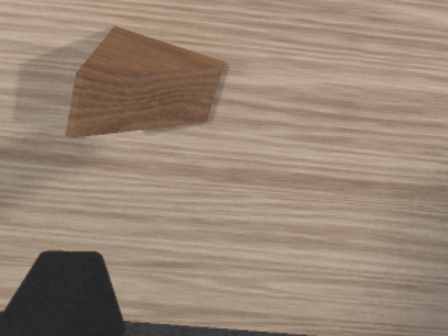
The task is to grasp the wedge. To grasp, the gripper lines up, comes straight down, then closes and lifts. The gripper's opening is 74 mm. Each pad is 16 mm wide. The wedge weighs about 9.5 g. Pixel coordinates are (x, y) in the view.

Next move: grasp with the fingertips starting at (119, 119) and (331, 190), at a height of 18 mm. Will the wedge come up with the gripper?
No.
